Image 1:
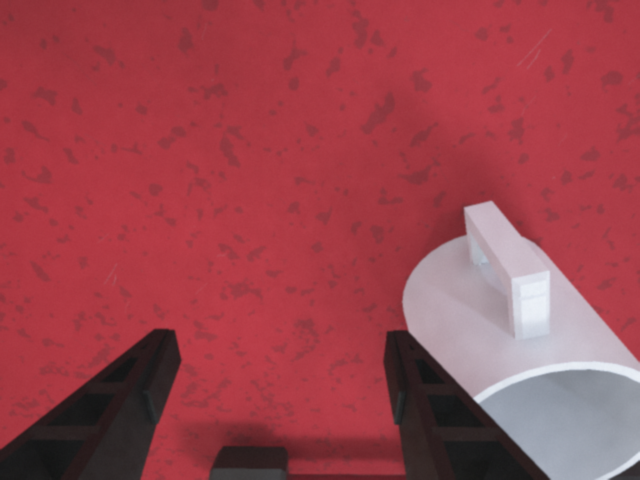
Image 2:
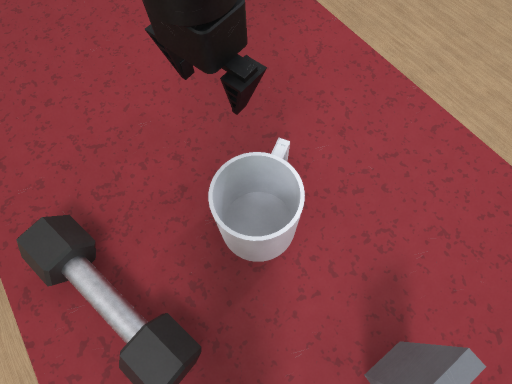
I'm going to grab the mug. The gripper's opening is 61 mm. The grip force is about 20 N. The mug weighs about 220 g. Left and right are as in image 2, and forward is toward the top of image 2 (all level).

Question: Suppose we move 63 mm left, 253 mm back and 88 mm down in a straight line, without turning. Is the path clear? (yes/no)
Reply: no
